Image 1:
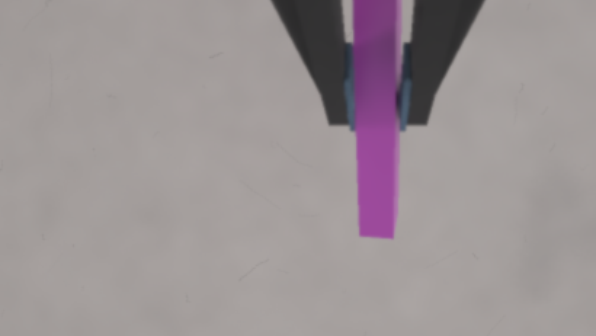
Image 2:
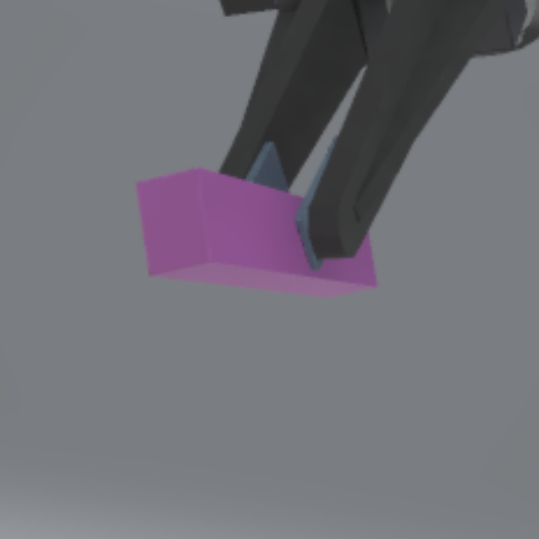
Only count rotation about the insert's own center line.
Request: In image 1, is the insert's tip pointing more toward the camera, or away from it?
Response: Away
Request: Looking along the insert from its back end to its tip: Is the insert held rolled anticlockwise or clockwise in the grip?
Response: Clockwise
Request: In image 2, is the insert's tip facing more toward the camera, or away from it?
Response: Toward
